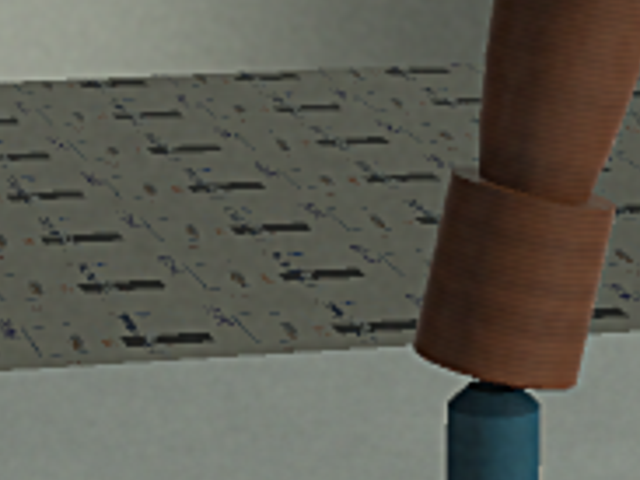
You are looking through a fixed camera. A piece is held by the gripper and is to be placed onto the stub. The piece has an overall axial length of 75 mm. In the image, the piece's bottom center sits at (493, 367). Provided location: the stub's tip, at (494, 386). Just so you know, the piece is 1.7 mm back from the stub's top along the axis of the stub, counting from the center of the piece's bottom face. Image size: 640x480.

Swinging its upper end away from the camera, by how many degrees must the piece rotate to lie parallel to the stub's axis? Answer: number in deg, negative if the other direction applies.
-5
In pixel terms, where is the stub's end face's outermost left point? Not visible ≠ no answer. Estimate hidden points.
(467, 385)
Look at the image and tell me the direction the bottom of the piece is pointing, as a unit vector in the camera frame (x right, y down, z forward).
[-0.21, 0.97, 0.07]
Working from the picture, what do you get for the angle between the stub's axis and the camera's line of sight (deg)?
74 deg
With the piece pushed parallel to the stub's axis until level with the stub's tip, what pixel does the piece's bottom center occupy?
(493, 386)
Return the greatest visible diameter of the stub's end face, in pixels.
54 px
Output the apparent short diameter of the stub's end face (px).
15 px
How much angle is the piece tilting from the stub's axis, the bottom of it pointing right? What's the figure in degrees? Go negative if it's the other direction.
-11
